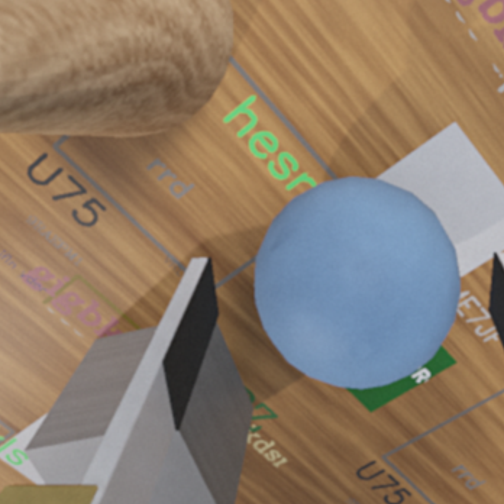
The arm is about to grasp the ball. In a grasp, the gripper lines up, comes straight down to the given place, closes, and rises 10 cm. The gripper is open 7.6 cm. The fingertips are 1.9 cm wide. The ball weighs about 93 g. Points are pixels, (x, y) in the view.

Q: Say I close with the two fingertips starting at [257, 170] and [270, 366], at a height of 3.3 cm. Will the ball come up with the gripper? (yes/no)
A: no
